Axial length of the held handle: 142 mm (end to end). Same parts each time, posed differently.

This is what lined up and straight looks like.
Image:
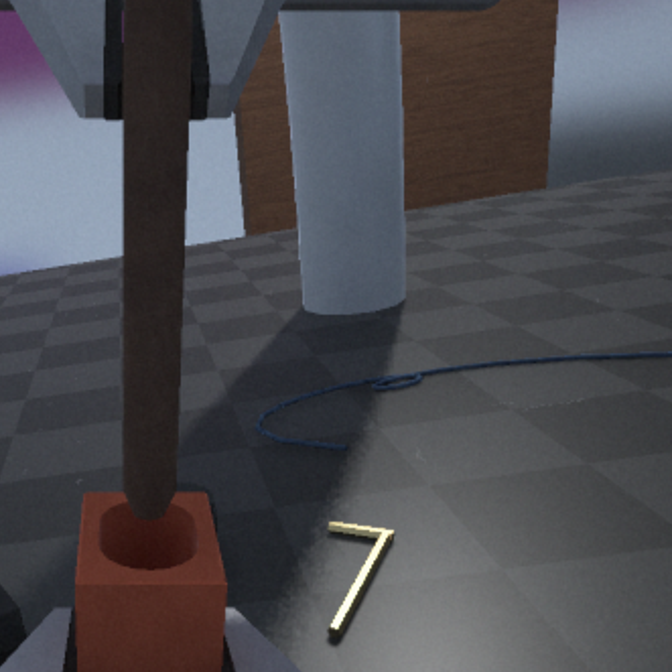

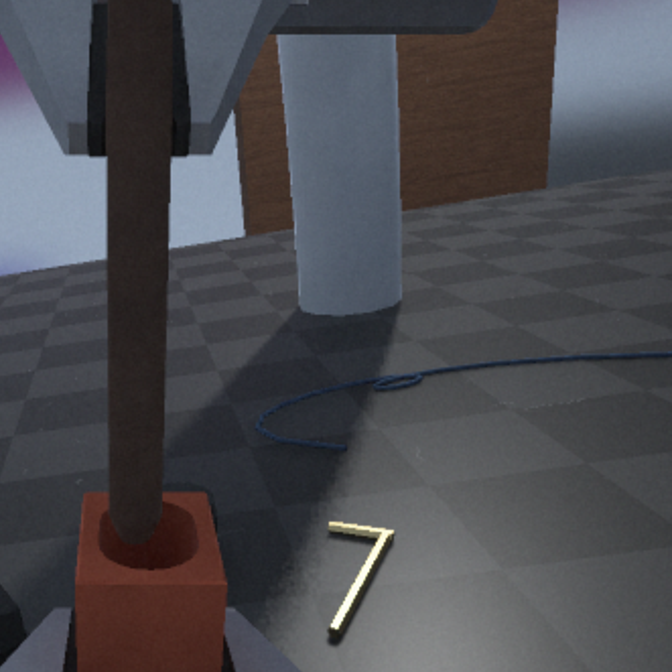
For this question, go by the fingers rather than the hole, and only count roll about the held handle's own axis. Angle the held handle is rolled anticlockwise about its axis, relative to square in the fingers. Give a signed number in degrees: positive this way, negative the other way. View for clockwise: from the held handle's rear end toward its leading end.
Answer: 0.0
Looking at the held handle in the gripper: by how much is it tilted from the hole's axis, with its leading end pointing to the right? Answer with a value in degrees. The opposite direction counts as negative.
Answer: 0.0
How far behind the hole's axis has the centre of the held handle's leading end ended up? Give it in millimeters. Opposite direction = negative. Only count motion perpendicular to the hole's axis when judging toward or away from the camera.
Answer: 0
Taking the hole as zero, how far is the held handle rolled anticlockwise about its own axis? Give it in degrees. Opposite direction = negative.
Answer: 0.0
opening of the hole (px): (147, 532)
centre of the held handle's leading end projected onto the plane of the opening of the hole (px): (134, 531)
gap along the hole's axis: 0 mm

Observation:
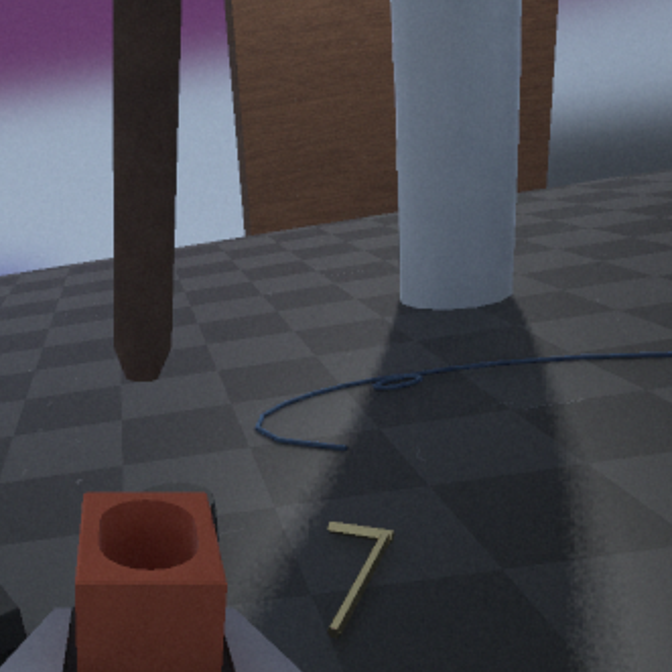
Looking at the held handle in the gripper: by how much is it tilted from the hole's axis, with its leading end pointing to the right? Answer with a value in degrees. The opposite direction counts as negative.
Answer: -0.1
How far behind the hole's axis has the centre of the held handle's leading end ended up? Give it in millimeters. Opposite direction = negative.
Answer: 1
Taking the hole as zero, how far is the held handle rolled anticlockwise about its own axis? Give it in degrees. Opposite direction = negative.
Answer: 0.0
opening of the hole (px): (147, 532)
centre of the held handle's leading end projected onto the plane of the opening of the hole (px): (139, 526)
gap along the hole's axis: 22 mm
